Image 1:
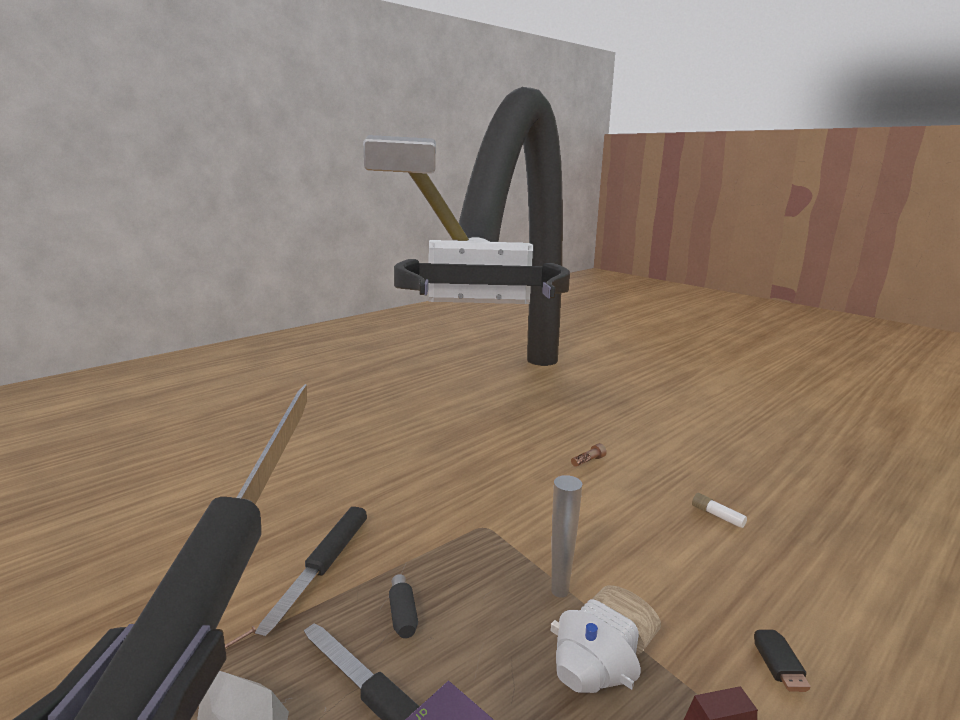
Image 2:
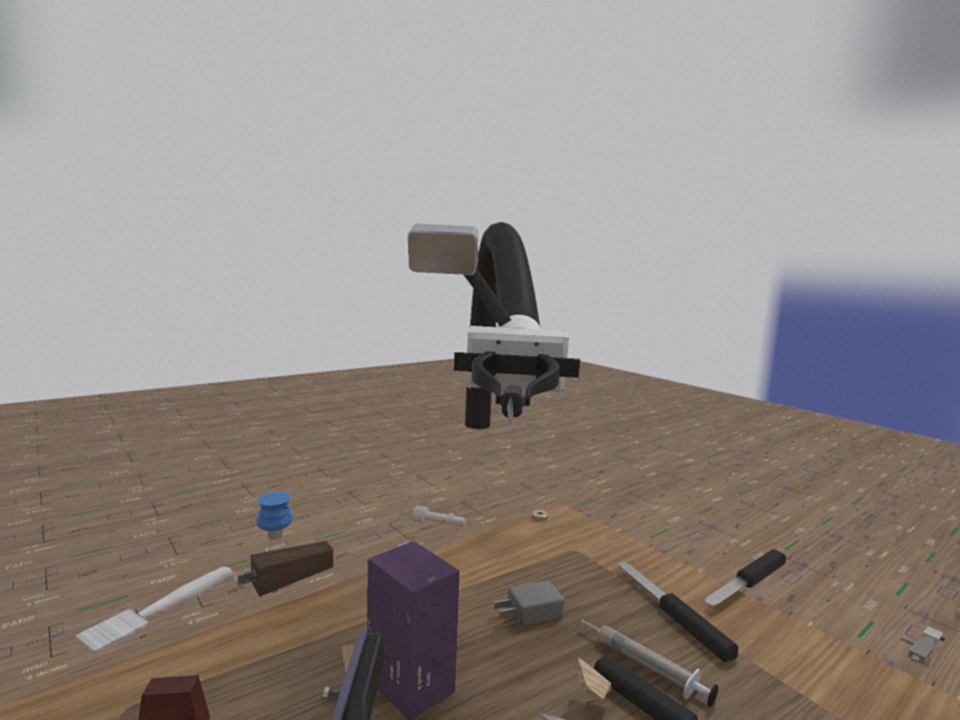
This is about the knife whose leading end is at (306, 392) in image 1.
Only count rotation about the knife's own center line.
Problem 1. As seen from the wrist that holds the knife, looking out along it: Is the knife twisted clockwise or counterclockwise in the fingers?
Clockwise
